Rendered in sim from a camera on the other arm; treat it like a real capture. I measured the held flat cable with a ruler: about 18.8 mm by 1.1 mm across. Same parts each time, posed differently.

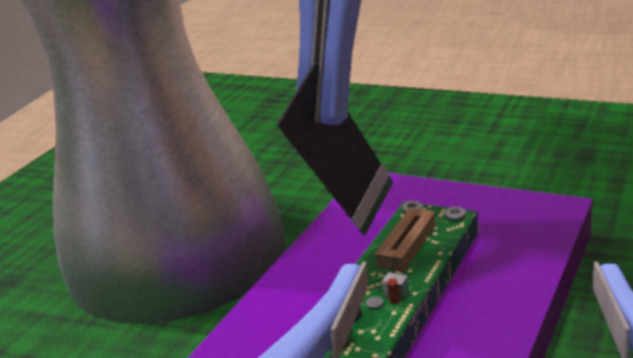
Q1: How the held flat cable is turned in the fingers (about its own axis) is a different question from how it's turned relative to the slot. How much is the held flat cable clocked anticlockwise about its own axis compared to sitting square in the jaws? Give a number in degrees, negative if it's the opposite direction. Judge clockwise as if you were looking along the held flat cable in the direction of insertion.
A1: -2

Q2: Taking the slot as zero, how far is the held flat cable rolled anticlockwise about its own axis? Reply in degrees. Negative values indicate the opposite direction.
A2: -10

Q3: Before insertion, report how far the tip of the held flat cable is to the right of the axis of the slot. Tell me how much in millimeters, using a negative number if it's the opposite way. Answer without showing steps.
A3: -7.3

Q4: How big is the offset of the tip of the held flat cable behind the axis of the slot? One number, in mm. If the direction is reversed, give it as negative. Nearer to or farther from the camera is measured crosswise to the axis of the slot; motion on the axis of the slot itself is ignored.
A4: +3.9

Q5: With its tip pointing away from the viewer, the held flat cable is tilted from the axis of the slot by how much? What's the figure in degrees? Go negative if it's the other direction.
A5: +27

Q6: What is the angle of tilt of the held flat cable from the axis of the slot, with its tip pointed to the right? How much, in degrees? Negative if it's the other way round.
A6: +16

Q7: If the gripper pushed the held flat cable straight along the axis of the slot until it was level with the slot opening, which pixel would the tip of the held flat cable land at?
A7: [380, 227]

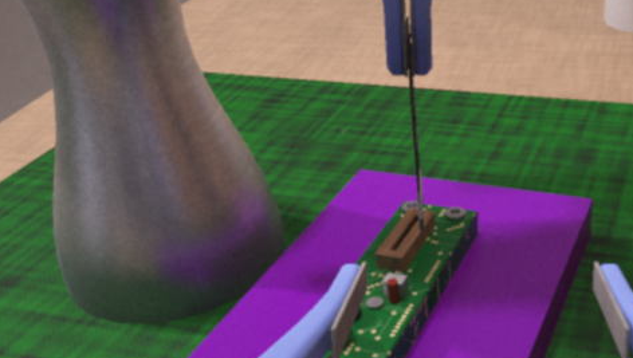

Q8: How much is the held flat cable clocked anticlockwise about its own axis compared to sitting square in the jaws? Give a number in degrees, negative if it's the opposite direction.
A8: 0

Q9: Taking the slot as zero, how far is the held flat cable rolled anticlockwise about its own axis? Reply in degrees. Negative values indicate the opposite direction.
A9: +22

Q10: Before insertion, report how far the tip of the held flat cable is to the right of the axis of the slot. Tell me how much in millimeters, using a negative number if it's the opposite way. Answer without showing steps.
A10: +5.0

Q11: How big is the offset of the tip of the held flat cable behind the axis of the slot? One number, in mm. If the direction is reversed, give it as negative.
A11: +1.9

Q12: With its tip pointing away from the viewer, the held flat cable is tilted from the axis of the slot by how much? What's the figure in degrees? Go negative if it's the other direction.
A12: -2

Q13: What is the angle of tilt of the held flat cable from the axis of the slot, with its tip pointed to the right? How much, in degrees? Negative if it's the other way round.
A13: -1

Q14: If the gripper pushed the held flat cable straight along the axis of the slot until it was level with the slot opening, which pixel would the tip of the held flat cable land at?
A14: [422, 226]

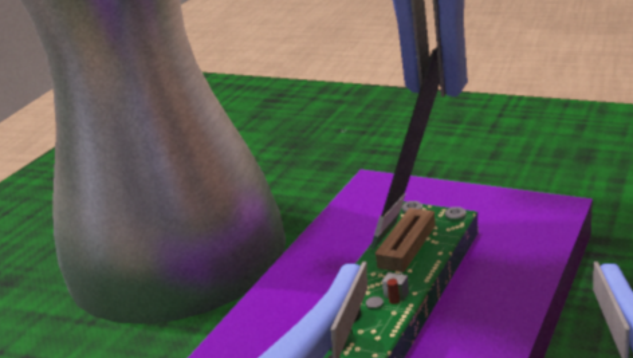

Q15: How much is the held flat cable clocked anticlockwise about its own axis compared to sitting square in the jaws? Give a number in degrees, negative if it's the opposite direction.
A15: +6

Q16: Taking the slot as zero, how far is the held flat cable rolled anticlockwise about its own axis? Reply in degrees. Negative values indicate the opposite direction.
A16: +4

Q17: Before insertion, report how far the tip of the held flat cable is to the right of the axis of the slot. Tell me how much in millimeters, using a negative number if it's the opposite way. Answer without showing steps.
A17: -6.4

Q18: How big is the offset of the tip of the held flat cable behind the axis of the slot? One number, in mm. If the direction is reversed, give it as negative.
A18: -12.6

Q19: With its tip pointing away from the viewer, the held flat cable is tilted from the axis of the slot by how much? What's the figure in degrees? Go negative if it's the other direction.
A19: -3

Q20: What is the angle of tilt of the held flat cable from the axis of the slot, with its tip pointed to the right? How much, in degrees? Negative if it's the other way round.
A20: -21

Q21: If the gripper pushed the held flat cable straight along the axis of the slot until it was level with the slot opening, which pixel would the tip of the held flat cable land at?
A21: [386, 258]

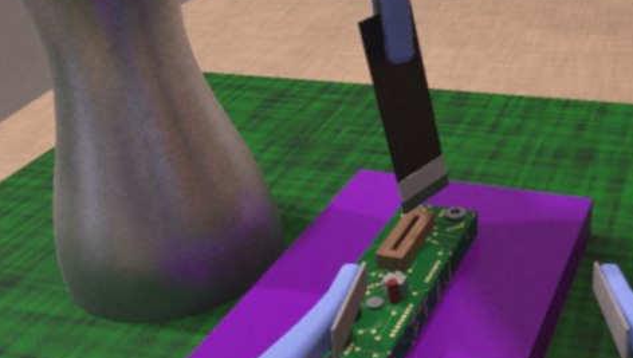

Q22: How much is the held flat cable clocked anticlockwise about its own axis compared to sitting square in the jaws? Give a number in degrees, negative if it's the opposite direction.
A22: +29

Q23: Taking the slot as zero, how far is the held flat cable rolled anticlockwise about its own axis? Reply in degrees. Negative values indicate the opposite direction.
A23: -21

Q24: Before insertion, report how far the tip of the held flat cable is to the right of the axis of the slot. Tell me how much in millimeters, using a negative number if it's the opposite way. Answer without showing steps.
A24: +7.1

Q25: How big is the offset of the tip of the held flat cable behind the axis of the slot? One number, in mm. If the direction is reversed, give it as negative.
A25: +2.6

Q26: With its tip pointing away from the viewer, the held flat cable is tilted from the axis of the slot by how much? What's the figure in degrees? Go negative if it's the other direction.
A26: -3

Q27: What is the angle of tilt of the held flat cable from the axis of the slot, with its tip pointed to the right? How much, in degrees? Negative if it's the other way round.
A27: +7

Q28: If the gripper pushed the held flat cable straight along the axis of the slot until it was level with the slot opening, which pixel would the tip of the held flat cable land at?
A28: [429, 224]

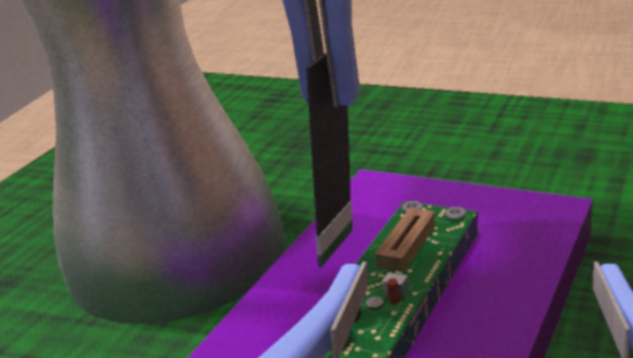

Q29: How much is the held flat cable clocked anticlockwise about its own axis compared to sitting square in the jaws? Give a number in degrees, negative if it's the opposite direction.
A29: -12

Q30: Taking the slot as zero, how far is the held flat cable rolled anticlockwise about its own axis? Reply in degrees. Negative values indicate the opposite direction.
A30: 0

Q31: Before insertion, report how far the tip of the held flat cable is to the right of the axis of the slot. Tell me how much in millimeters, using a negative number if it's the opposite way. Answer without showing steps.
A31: -20.1

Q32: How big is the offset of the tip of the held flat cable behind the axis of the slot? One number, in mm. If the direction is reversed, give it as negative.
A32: -15.1

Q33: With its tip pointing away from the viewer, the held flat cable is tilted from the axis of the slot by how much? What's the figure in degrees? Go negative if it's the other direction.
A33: +3

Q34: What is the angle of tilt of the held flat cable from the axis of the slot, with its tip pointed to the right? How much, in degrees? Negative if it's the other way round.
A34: -5

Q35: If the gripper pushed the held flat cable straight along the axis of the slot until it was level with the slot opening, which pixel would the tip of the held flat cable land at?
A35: [339, 270]

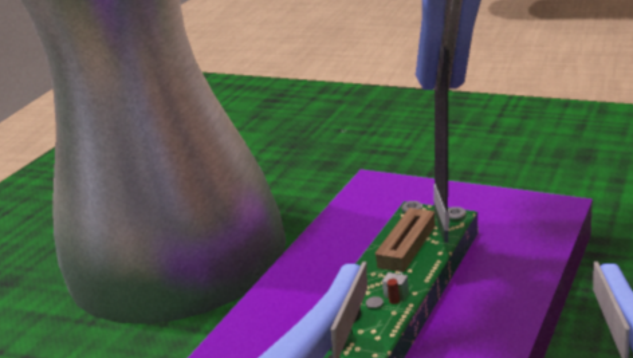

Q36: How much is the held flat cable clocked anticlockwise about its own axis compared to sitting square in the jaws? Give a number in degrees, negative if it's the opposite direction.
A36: -8

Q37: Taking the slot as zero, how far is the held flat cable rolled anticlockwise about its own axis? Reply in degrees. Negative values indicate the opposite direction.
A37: +30

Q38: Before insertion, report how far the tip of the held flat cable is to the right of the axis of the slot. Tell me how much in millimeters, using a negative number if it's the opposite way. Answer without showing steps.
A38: +10.5

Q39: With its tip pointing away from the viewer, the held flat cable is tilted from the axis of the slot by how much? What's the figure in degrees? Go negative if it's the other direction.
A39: -4

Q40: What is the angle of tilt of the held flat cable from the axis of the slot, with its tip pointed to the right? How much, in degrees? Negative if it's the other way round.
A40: -4

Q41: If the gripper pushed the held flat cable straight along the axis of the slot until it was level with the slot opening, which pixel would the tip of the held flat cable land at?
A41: [441, 229]

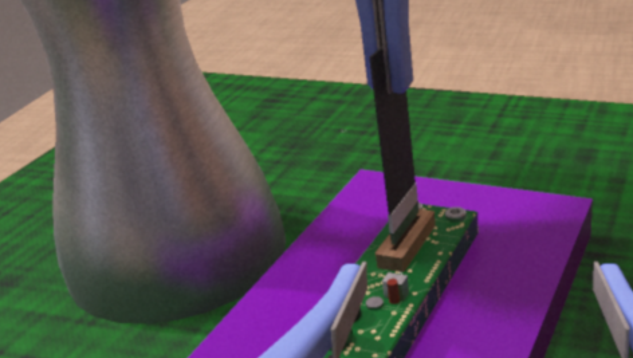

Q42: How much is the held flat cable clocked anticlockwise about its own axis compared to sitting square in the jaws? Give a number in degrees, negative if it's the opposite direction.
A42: 0

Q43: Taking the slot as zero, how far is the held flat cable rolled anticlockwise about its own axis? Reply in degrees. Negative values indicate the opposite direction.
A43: 0

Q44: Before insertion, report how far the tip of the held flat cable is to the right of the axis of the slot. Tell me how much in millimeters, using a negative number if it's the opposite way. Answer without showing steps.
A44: 0.0

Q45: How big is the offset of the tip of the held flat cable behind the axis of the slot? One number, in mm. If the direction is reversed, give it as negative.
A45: 0.0

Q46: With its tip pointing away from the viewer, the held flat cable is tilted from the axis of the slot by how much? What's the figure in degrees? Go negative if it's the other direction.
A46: 0

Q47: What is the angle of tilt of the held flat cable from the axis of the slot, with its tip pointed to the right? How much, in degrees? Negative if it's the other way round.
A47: 0

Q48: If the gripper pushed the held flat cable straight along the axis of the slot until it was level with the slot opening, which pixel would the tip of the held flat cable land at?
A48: [406, 231]
